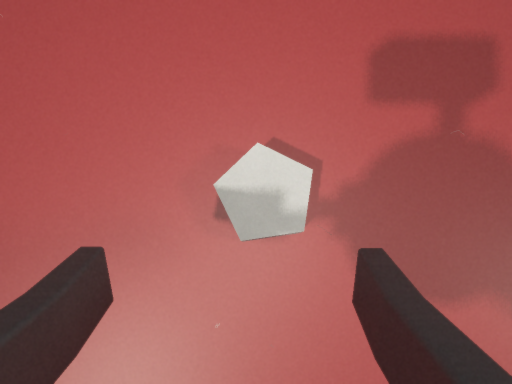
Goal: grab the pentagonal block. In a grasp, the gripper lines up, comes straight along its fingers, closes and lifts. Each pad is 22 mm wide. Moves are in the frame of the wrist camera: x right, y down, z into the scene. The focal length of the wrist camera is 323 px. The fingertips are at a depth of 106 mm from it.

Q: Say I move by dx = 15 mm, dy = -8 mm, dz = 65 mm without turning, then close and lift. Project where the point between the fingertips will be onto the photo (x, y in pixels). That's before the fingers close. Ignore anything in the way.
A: [268, 229]

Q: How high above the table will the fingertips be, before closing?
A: 11 mm

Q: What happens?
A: It's held firmly, and lifts cleanly.

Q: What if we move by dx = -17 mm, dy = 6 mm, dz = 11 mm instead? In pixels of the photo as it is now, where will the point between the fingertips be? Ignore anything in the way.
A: [185, 286]

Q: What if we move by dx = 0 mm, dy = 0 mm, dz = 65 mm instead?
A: [240, 244]
